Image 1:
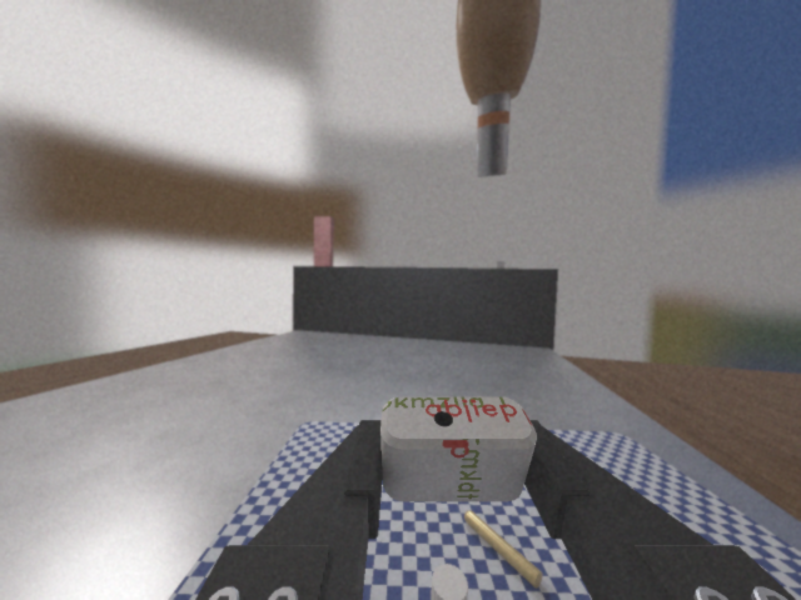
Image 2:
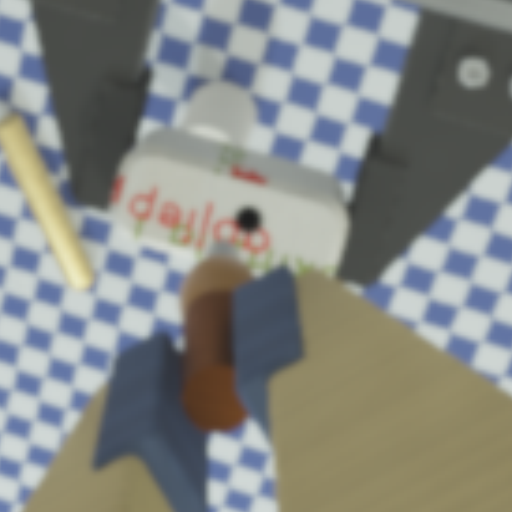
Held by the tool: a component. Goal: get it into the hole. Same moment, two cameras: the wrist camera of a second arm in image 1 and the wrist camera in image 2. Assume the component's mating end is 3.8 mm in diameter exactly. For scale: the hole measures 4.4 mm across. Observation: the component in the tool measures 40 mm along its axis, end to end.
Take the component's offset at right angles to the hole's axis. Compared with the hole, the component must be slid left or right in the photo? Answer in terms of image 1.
Left

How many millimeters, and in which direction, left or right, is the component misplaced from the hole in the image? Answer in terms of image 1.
3.8 mm, right

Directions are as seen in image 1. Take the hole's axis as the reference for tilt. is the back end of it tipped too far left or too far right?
left

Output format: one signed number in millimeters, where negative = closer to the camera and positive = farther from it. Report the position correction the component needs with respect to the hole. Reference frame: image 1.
6.9

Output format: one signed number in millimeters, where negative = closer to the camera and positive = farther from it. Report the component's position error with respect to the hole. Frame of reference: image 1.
-6.9
